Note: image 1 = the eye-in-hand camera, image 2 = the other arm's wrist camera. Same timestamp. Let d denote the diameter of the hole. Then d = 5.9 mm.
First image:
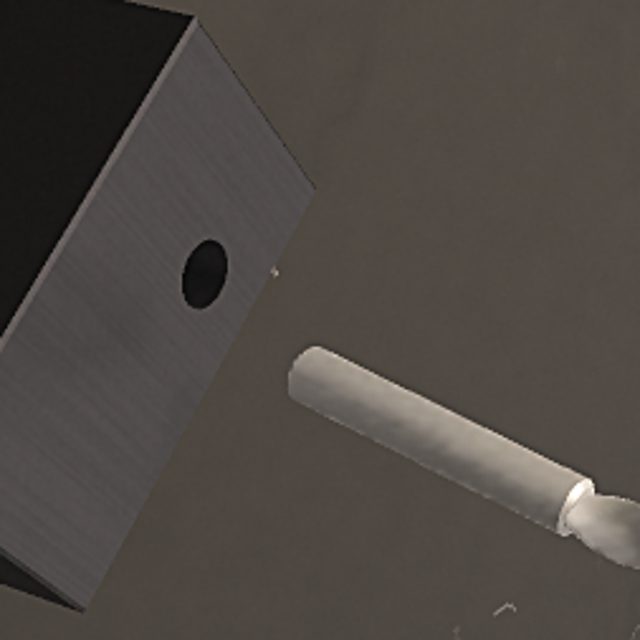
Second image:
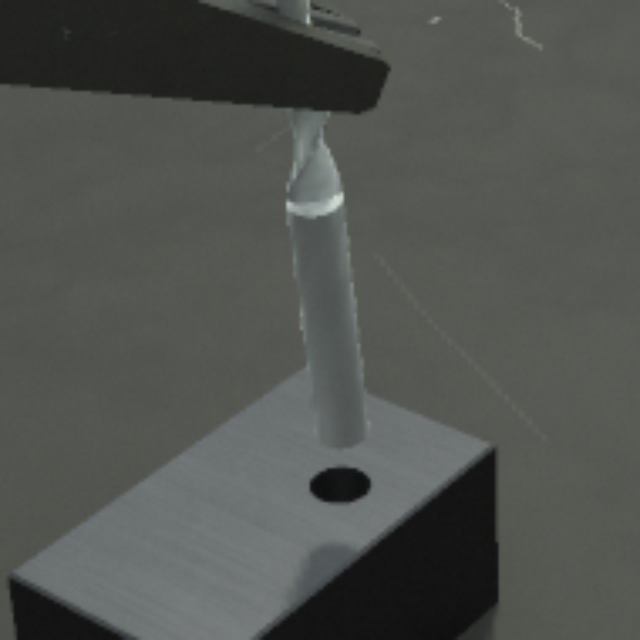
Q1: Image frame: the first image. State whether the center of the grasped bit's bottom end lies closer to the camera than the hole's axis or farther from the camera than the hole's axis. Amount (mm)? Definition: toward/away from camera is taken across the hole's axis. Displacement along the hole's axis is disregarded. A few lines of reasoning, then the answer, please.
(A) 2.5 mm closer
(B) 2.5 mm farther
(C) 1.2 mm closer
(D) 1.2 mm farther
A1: The first image: leading end at (302, 371), hole at (205, 274)
The second image: leading end at (342, 434), hole at (340, 485)
Let g be the gap along the axis, d the offset away from the first image's camera, and s the offset downward in the first image
s ≈ 5.4 mm
In the first image it looks 9.4 mm out along the axis: 0.81 g + 0.58 d - 0.01 s = 9.4
In the second image it looks 0.5 mm across the axis (right is positive): 0.94 d - 0.34 s = 0.5
Solving: g = 9.9 mm, d = 2.5 mm
=> B
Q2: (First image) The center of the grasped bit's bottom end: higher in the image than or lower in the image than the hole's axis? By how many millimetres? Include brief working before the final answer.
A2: Leading end at (302, 371), hole at (205, 274)
Gap along the axis ≈ 9.9 mm
Pushed straight in, it lands at (203, 342)
Its miss has a component of 65.8 px down in the image
Scale that way ≈ 12.13 px/mm
Offset = 65.8 / 12.13 = 5.4 mm
=> 5.4 mm lower
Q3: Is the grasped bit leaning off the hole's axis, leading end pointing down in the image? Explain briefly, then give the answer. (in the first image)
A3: Leading end at (302, 371)
30 mm back along its center line: (610, 525)
If it were straight, that would be at (631, 467)
The difference has a component of 61.6 px down in the image
At about 13.14 px/mm, that's 61.6 / 13.14 = 4.7 mm
Its rear end leans asin(4.7 / 30) = 9° that way, so its leading end points up in the image
=> no
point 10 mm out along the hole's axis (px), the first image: (307, 302)
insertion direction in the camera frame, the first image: [-0.91, -0.25, 0.33]
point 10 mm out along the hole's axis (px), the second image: (335, 396)
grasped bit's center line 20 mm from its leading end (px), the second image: (322, 262)
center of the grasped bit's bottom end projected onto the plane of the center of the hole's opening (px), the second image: (347, 523)
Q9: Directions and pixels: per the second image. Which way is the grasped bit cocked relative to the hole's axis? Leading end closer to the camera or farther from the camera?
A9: farther
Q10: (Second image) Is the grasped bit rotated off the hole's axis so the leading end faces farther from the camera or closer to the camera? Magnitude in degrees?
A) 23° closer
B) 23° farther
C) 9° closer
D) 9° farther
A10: D
